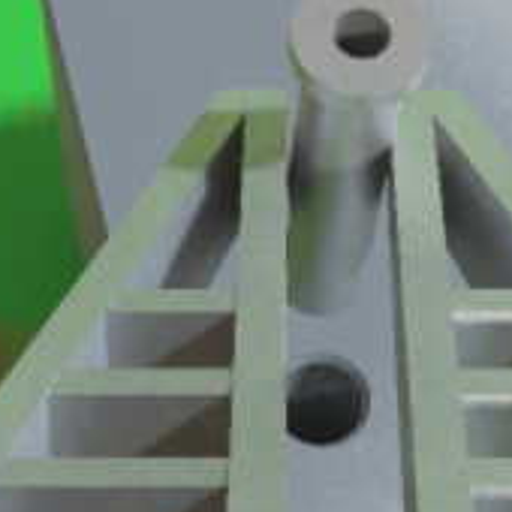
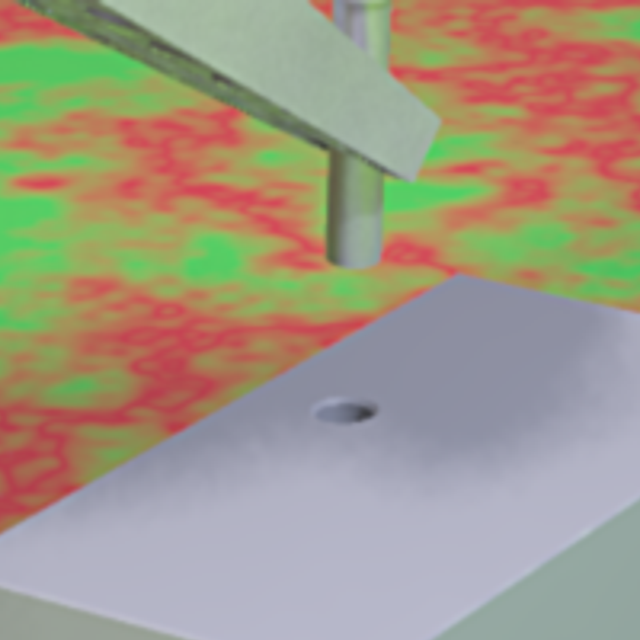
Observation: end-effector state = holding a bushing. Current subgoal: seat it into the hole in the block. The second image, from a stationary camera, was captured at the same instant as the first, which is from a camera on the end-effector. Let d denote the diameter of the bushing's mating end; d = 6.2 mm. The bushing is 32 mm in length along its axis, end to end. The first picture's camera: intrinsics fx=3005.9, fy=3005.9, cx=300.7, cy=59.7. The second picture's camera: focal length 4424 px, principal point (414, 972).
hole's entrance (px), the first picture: (318, 400)
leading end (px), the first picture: (319, 275)
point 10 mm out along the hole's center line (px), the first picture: (319, 343)
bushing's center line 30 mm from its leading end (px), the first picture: (358, 52)
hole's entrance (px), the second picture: (344, 410)
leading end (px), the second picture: (352, 257)
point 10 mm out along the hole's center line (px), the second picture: (342, 324)
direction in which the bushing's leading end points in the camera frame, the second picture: [-0.04, 0.84, 0.54]
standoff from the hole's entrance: 17 mm
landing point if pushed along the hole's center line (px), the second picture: (355, 406)
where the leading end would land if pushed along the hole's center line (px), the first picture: (318, 379)
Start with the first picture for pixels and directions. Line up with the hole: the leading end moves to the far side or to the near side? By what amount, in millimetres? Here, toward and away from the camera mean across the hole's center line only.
near side, 2 mm
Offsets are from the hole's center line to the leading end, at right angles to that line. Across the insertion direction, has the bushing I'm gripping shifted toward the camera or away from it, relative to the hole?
It has shifted away from the camera.
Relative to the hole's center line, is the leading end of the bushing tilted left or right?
left
